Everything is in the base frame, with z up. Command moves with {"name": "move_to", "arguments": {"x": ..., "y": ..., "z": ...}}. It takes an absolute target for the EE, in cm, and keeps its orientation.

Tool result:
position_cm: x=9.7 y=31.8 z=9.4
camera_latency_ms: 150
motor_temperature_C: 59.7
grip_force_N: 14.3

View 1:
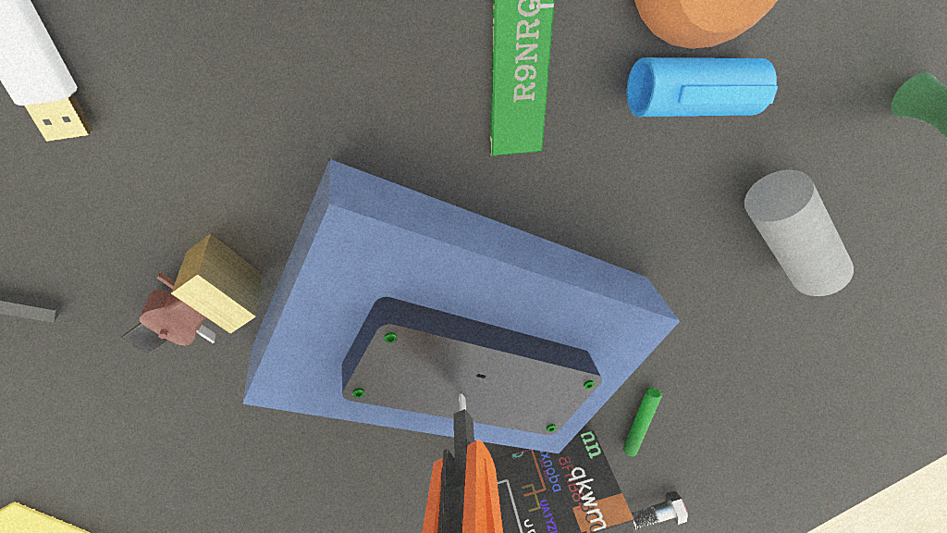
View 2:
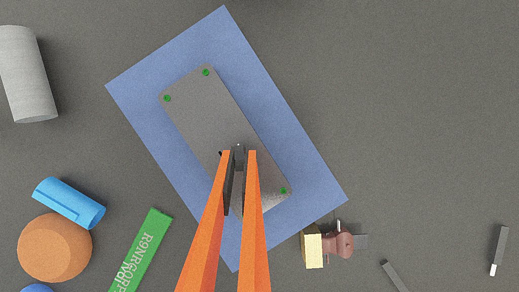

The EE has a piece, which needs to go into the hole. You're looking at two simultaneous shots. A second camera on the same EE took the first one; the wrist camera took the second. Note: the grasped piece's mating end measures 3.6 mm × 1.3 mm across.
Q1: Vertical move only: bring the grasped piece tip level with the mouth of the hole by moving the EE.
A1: {"name": "move_to", "arguments": {"x": 9.7, "y": 31.8, "z": 9.4}}
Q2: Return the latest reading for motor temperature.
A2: 59.7 C
